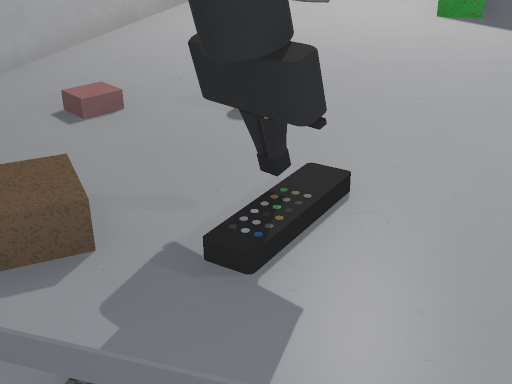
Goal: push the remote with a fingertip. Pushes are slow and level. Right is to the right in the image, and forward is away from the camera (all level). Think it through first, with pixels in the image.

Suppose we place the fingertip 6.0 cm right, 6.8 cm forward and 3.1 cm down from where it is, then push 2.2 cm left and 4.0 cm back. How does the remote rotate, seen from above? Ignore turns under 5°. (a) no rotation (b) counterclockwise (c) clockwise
Center of mass: (283, 211)
Path: (333, 168) to (314, 186)
Looking along the push, its line passes 0.1 cm right of the center of mass.
That leaves almost no lever to turn it.
Answer: a
